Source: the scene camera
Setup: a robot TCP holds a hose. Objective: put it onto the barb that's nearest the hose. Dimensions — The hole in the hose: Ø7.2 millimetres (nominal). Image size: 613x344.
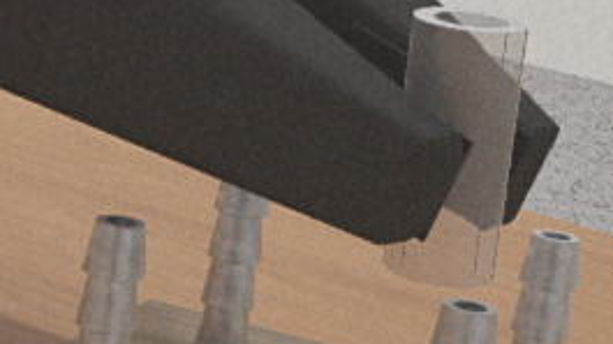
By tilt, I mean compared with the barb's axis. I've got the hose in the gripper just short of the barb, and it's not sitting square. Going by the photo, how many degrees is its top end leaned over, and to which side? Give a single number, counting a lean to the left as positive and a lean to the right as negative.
2°

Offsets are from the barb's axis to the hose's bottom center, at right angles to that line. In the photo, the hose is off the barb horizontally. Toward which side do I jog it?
The right side

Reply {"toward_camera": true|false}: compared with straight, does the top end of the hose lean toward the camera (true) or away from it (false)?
{"toward_camera": true}

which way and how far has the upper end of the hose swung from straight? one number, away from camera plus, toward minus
-3°

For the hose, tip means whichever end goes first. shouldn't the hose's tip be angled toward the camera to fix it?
yes

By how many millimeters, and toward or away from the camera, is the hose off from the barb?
2 mm away from the camera.
